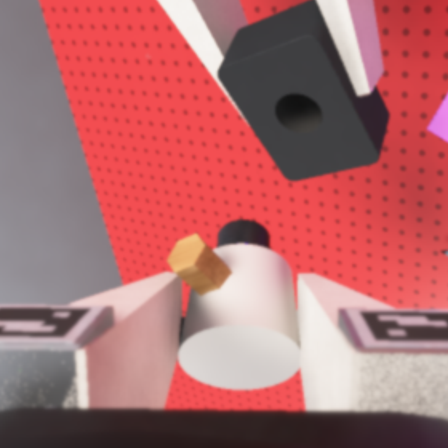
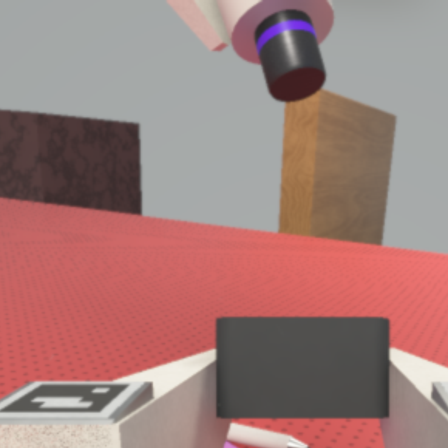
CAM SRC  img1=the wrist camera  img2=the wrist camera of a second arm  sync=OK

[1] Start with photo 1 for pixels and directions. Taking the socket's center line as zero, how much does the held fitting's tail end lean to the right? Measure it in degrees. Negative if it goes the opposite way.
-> 14.2
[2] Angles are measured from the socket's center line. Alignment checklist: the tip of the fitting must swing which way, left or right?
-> right
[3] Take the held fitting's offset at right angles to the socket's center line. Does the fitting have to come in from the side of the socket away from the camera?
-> No
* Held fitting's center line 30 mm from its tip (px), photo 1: [241, 328]
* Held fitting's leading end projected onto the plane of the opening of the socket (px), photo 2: [298, 323]
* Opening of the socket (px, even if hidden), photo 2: [303, 325]
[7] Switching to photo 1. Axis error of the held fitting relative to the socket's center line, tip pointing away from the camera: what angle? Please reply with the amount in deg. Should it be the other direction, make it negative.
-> 7.3
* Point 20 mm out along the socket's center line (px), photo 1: [283, 156]
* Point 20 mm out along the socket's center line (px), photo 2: [303, 244]
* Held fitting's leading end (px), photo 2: [298, 85]
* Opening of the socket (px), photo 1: [298, 113]
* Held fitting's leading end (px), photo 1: [243, 236]
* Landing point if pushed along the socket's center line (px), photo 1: [294, 101]
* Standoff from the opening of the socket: 57.0 mm
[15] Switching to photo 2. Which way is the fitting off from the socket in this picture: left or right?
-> left
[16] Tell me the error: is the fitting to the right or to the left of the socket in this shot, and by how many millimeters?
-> To the left, 1.2 millimeters
